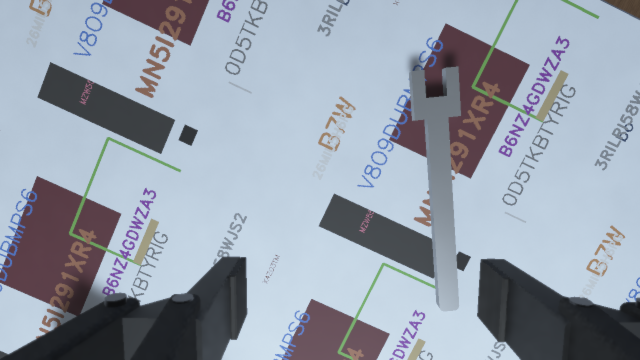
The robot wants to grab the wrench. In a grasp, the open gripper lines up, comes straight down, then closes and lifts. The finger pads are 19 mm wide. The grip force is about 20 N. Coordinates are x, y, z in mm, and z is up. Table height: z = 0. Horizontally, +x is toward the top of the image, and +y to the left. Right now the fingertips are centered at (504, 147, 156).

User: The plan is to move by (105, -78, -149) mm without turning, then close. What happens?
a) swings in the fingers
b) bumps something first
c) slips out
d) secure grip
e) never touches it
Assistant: e

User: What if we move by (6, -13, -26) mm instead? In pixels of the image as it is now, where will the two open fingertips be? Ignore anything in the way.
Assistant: (293, 244) and (487, 246)

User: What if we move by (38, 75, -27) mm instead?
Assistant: (60, 162) and (257, 164)

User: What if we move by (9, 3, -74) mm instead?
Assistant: (267, 212) and (416, 213)
